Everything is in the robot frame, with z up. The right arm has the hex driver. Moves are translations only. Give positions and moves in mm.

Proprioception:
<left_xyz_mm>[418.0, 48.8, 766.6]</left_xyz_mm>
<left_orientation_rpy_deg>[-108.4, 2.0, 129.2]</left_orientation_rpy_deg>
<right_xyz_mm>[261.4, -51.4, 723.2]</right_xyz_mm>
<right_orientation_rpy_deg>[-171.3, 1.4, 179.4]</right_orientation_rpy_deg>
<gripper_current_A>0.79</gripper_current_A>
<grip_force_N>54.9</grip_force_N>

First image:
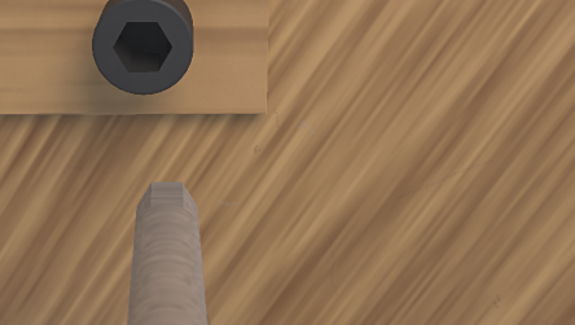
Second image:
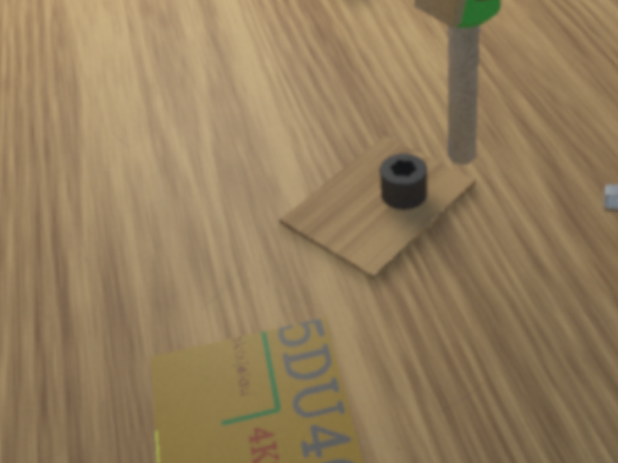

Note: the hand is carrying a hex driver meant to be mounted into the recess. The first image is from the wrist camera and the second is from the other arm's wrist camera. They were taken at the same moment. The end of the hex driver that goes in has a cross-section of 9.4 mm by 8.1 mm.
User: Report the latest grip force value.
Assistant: 54.9 N
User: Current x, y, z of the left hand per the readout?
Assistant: [418.0, 48.8, 766.6]
